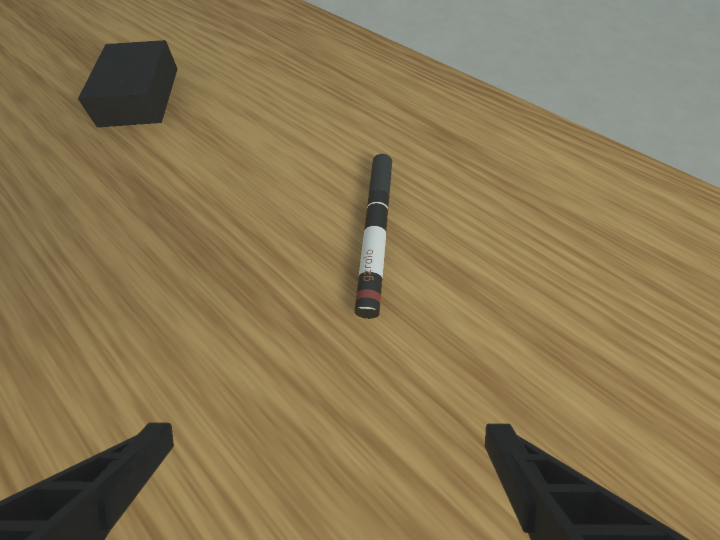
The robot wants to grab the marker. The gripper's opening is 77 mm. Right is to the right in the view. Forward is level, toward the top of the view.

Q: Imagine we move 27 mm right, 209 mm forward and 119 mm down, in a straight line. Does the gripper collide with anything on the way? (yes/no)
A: no

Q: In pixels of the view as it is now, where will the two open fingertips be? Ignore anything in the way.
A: (337, 184) and (436, 183)

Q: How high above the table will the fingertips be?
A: 9 mm
